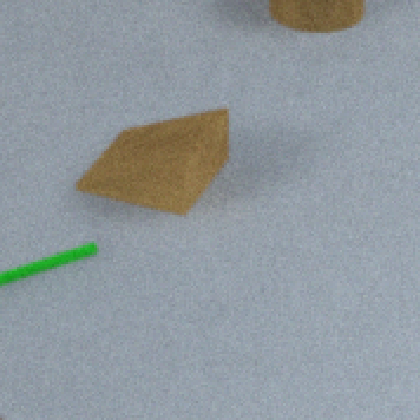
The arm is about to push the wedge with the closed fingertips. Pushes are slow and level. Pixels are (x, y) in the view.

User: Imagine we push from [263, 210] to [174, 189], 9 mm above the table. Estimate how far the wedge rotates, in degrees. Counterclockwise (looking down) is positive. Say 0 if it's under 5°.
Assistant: -24
